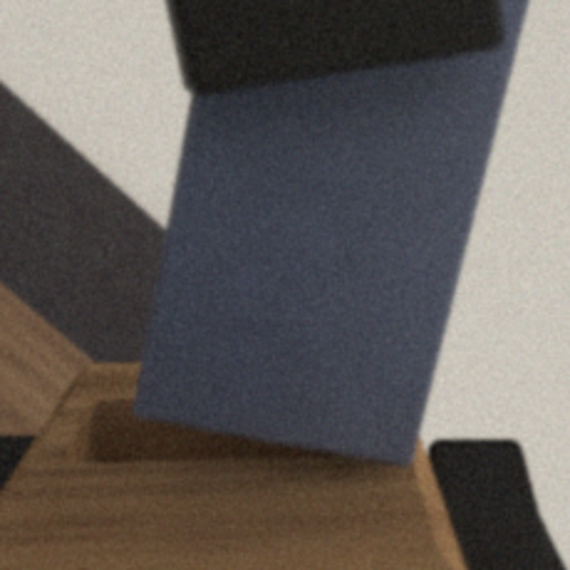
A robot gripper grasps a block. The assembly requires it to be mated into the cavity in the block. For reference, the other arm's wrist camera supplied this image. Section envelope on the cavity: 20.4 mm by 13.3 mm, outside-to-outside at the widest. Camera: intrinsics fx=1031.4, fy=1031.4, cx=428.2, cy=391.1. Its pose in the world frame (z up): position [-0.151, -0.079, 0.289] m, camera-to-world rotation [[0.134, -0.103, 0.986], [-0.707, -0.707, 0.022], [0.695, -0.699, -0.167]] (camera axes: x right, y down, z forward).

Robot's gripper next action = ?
Tilt the block's rear end 13 degrees left and 3 degrees closer to the camera, pivoting on its tip. Shift the block 3.9 mm left and 5.6 mm farther from the camera. Then push it straight in.
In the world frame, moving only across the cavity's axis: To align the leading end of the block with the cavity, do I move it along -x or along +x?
+x
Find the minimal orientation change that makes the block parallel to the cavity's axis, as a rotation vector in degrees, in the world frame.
[-11, -7, 3]
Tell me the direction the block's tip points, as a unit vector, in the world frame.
[0.09, -0.49, -0.86]
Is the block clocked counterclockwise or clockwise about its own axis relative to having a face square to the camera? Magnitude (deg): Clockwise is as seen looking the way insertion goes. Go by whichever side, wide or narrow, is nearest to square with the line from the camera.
counterclockwise, 5 degrees
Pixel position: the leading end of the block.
[273, 420]
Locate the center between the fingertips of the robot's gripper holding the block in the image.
[331, 70]
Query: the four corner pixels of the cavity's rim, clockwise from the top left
[91, 400], [351, 395], [362, 456], [56, 464]
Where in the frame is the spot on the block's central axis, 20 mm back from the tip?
[337, 129]
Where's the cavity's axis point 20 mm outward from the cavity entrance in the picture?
[206, 150]
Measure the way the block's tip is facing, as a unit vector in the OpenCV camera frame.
[-0.24, 0.94, 0.22]
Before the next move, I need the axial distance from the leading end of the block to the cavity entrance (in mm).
2.4 mm
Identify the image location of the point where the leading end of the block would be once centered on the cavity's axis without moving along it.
[216, 396]
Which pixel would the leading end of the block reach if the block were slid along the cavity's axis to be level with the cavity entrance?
[274, 452]
